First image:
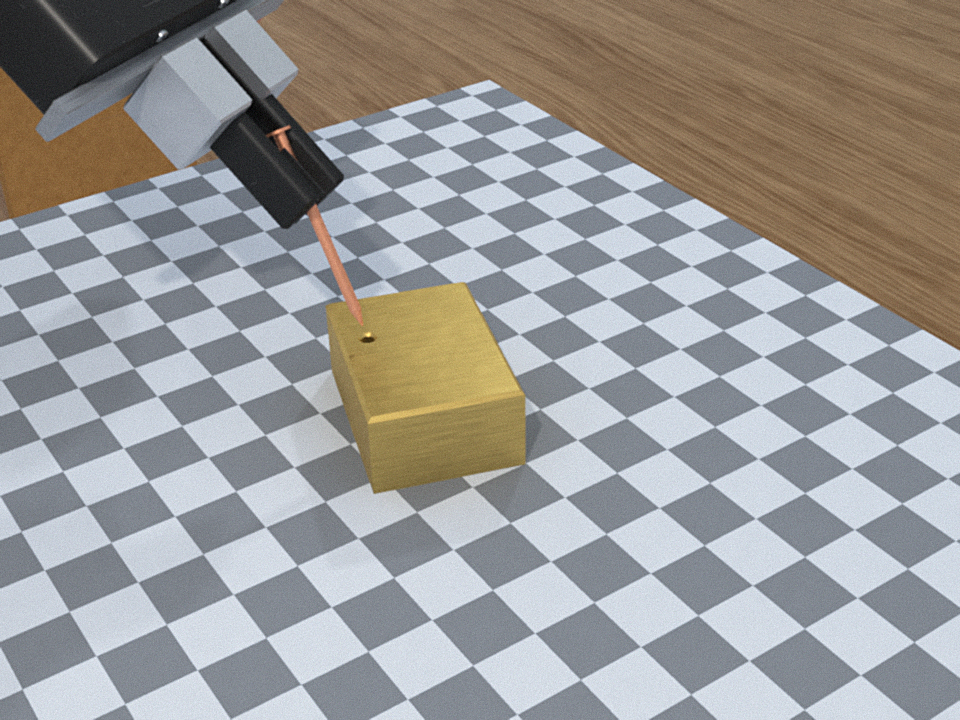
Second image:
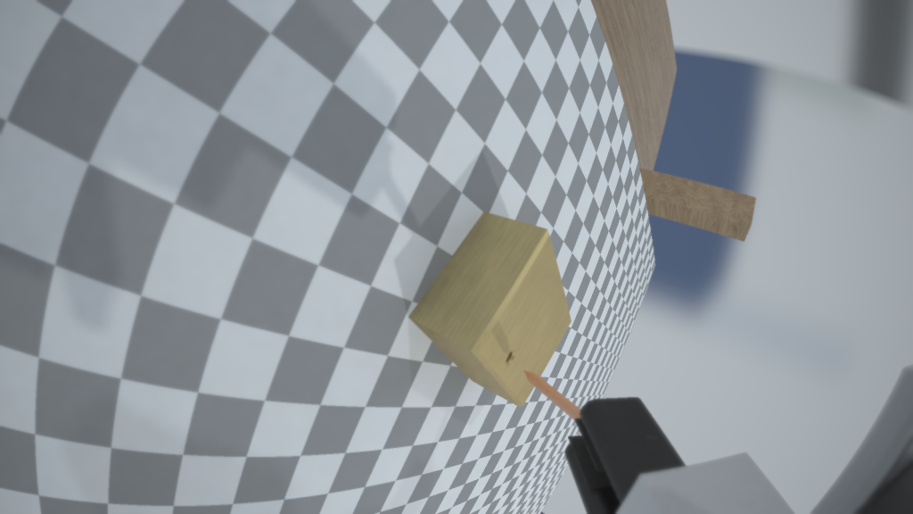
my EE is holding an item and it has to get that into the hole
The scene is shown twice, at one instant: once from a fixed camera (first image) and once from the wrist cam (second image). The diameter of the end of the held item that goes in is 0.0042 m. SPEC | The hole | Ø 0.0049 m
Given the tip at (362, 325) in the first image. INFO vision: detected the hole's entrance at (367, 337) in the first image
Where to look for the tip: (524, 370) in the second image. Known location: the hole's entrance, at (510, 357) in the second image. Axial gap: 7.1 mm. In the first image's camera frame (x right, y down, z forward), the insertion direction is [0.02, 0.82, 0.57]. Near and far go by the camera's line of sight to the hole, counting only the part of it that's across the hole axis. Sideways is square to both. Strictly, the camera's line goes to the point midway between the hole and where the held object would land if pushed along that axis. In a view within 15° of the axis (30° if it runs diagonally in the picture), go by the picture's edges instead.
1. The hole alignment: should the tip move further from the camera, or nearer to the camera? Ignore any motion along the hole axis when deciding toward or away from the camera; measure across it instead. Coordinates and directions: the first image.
Further
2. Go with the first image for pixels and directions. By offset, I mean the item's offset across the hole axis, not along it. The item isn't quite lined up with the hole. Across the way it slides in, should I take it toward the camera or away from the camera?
away
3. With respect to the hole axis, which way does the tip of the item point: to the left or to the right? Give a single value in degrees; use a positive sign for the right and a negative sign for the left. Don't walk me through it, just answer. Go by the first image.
+19
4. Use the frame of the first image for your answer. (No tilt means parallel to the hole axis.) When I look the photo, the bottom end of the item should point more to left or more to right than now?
left
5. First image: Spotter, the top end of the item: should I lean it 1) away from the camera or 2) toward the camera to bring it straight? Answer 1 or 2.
2
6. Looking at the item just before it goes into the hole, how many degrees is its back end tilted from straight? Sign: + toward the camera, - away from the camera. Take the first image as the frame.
-24°
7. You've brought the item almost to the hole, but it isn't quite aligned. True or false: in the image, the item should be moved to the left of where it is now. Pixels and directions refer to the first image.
False
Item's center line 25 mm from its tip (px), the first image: (334, 261)
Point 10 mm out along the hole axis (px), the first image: (365, 314)
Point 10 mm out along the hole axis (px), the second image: (531, 368)
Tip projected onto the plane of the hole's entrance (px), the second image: (509, 363)
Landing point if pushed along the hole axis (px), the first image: (363, 341)
